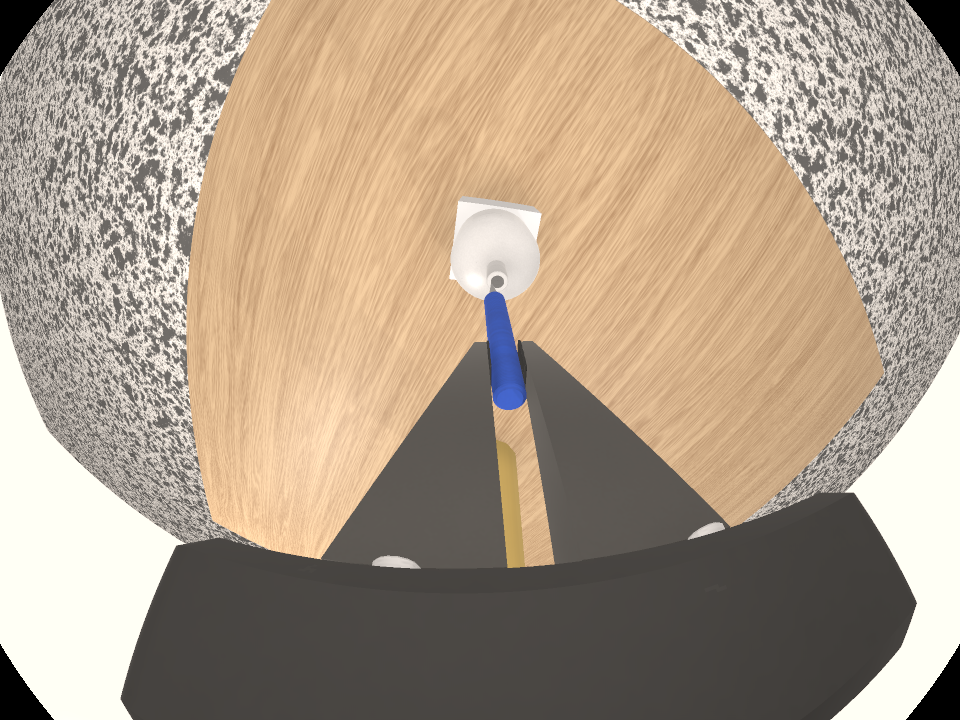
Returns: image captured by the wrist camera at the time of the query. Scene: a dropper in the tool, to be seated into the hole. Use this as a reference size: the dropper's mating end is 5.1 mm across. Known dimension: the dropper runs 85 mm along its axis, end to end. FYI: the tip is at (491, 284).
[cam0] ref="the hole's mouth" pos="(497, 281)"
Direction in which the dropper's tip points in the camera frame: [-0.02, -0.53, 0.85]
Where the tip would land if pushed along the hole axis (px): (491, 281)
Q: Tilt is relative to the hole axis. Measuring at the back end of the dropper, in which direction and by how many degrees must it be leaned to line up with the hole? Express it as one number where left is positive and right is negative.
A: +2°
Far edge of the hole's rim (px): (497, 288)
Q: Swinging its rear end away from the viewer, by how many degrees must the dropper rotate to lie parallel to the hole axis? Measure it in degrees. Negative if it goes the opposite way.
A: 0
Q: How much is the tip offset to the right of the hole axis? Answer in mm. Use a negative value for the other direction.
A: -2.8
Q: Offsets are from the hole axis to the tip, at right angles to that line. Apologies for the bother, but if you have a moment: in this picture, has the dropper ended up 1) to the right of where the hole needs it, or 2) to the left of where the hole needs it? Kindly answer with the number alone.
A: 2
